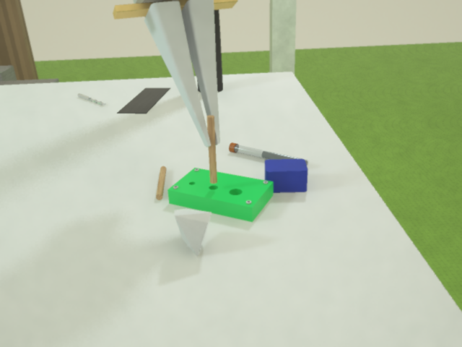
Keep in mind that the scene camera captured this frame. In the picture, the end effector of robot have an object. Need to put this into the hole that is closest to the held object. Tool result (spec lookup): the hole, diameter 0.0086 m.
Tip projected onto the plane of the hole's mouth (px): (214, 188)
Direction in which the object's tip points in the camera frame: [0.03, 0.90, 0.45]
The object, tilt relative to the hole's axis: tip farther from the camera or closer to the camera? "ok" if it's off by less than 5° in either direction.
ok
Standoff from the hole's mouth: 7.2 mm
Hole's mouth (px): (213, 187)
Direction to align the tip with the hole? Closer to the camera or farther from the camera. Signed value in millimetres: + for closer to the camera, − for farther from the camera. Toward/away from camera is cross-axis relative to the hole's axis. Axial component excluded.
-2.8
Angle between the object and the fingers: 29°
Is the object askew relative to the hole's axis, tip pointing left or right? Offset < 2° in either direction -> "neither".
neither
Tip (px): (213, 181)
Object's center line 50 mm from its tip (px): (211, 129)
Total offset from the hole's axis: 2.8 mm
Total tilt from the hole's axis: 1°
